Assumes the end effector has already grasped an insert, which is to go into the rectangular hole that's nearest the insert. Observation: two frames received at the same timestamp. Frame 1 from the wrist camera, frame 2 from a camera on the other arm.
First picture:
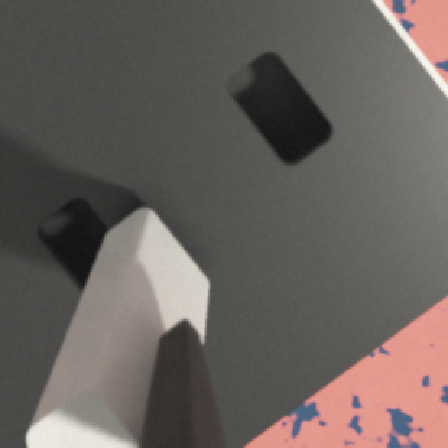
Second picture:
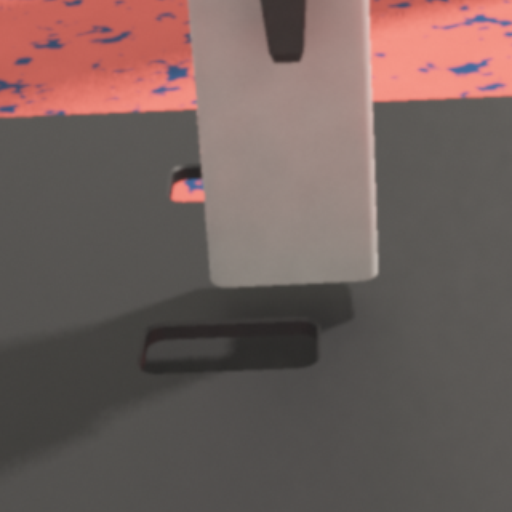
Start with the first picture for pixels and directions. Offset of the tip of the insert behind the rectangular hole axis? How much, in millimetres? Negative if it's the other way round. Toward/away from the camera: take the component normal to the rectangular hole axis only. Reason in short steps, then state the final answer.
The first picture: leading end at [156, 262], rectangular hole at [88, 253]
The second picture: leading end at [294, 260], rectangular hole at [230, 344]
Let g be the gap along the axis, d the offset away from the first picture's camera, and s the offset to the right in the first picture
s ≈ 14.6 mm
In the first picture it looks -2.9 mm out along the axis: 0.43 g + 0.9 d - 0.08 s = -2.9
In the second picture it looks 10.8 mm out along the axis: 0.87 g - 0.4 d + 0.27 s = 10.8
Solving: g = 5.7 mm, d = -4.7 mm
So: -4.7

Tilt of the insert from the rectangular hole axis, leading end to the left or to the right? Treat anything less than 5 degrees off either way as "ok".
ok

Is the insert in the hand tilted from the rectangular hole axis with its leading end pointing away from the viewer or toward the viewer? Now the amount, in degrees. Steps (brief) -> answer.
Leading end at [156, 262]
50 mm back along its center line: [116, 432]
If it were straight, that would be at [133, 418]
The difference has a component of 17.5 px away from the viewer
At about 6.71 px/mm, that's 17.5 / 6.71 = 2.6 mm
Its back end leans asin(2.6 / 50) = 3° that way, so its leading end points toward the viewer
So: 3 degrees toward

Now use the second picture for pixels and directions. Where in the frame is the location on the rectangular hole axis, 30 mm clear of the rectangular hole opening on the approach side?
[214, 136]

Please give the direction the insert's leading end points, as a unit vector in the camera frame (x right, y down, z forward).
[0.04, 0.87, 0.49]

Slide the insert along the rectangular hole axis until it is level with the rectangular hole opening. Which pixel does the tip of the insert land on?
[296, 296]

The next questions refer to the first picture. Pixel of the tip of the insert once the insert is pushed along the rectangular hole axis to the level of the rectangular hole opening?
[158, 250]
